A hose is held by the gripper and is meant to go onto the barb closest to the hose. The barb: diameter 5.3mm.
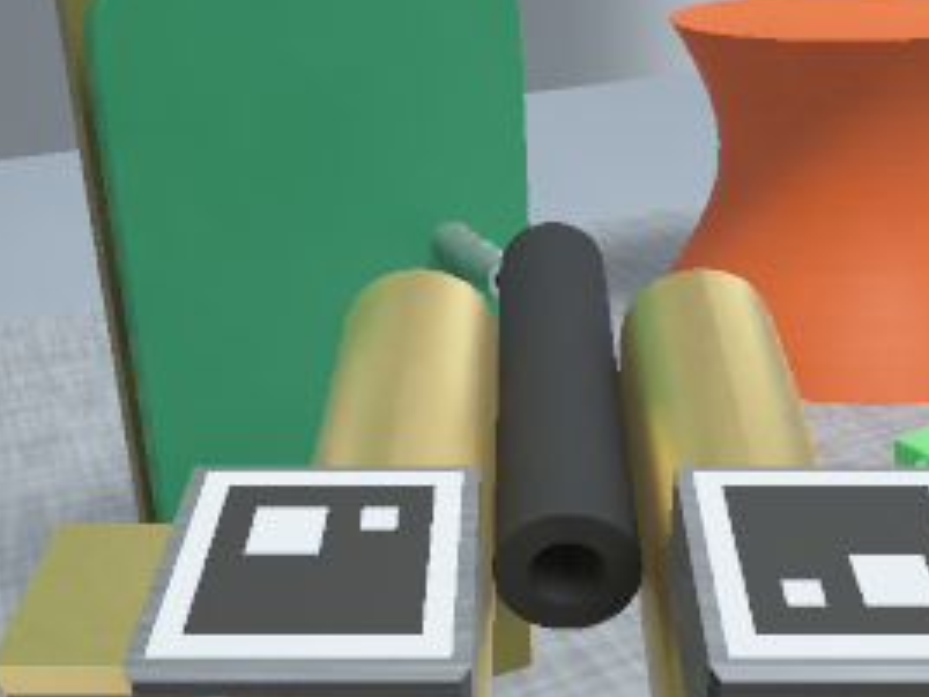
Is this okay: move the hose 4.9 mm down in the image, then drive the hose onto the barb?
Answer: No. Swing the hose's tail end 23° right and 11° up in the image, pivoting on its leading end. Then make that move, and push it straight on.
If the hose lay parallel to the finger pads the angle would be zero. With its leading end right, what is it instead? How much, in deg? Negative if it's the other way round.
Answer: 0
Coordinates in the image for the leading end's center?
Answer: [552, 267]
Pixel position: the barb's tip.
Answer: [504, 279]
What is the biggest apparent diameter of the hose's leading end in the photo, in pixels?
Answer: 104 px
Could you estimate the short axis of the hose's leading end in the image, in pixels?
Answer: 91 px
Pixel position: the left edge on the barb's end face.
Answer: [488, 281]
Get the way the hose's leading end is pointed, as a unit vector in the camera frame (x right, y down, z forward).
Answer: [0.00, -0.48, 0.88]
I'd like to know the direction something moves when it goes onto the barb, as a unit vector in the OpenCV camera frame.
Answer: [-0.41, -0.29, 0.87]
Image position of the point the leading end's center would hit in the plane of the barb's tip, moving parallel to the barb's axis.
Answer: [503, 237]
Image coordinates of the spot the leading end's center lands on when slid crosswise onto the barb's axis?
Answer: [552, 313]
